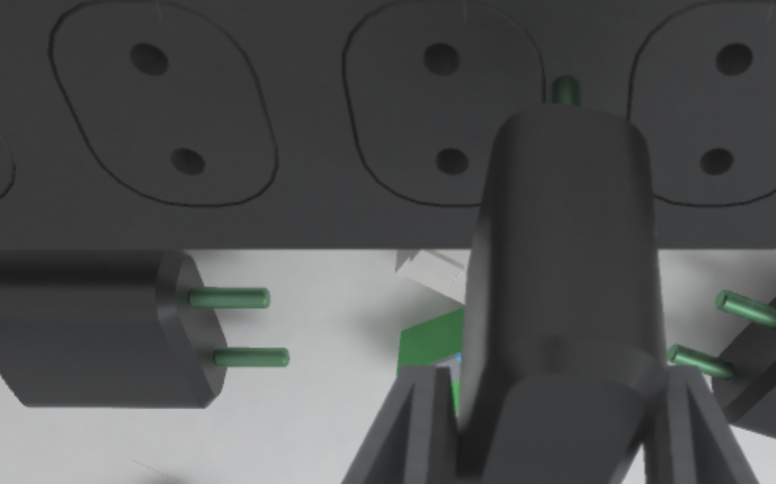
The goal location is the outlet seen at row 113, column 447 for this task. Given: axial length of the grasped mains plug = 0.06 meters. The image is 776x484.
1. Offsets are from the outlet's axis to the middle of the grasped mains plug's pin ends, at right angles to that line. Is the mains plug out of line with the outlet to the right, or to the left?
right
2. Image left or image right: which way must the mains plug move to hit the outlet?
Image left
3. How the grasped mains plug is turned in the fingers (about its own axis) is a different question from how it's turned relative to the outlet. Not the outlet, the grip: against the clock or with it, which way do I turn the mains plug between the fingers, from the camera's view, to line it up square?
against
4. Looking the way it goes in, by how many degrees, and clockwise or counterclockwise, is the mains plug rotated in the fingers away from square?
It's rotated 12° clockwise away from square.
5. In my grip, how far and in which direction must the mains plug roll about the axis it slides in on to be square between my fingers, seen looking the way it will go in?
12° counterclockwise
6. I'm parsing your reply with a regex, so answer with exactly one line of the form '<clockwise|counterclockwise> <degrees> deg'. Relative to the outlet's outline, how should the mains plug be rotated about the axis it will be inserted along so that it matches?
counterclockwise 12 deg
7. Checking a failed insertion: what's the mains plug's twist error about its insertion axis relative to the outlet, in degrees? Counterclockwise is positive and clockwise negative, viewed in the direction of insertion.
-12°
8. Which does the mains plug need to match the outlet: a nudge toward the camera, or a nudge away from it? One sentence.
It needs a nudge away from the camera.
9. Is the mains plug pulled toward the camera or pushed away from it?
pulled
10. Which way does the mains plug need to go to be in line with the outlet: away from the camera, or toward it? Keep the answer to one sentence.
It needs to go away from the camera.
